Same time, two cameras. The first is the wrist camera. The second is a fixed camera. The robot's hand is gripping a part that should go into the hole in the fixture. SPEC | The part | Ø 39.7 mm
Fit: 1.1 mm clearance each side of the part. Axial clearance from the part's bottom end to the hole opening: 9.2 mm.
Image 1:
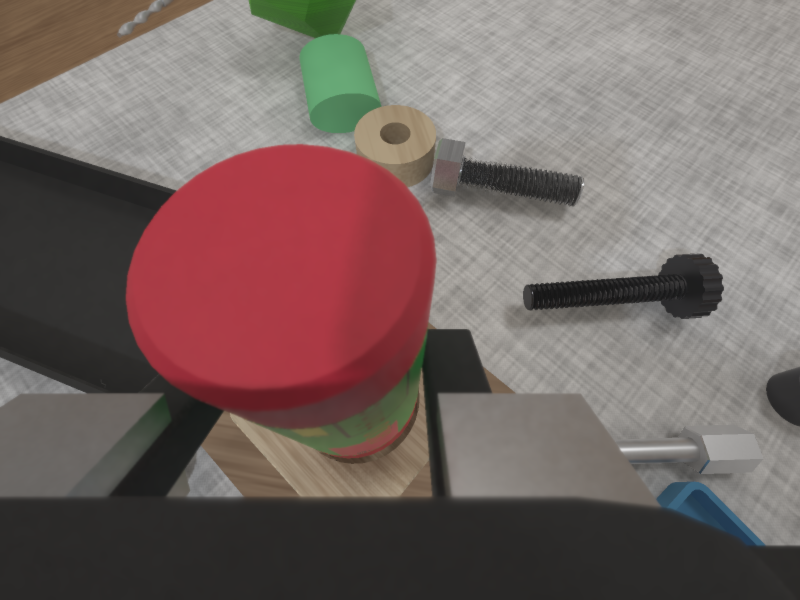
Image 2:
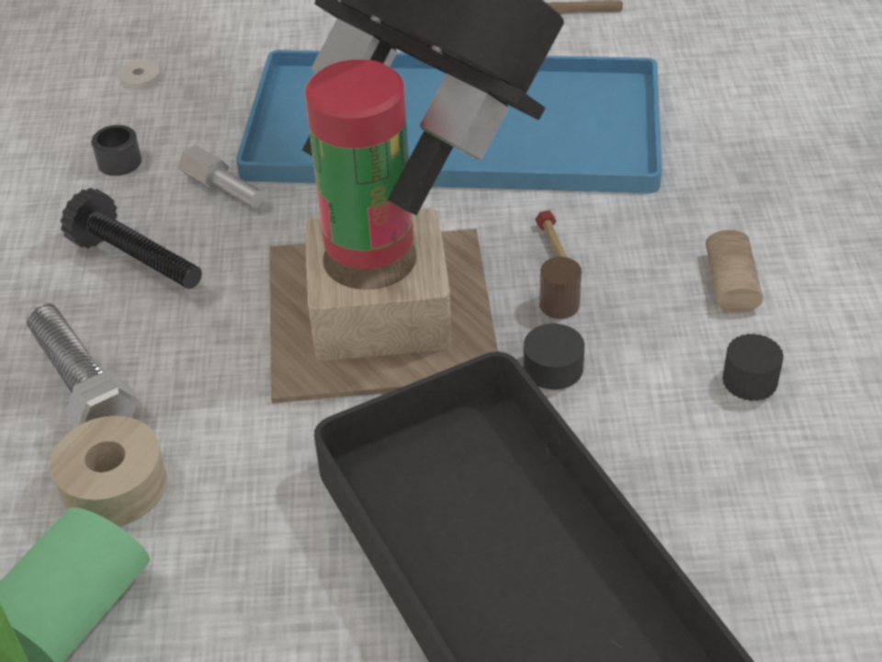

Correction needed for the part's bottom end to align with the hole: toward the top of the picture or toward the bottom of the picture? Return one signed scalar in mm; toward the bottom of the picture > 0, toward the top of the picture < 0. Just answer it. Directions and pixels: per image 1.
-0.2
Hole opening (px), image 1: (357, 396)
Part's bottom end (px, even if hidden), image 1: (354, 391)
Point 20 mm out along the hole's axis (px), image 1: (350, 382)
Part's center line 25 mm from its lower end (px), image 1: (343, 370)
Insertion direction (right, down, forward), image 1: [0.00, 0.43, 0.90]
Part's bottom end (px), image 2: (368, 241)
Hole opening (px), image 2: (369, 257)
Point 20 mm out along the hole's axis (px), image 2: (366, 223)
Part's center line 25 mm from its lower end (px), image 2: (364, 197)
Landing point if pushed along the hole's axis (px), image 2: (370, 257)
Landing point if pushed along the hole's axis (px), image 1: (357, 397)
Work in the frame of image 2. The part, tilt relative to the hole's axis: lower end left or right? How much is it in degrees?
0 degrees
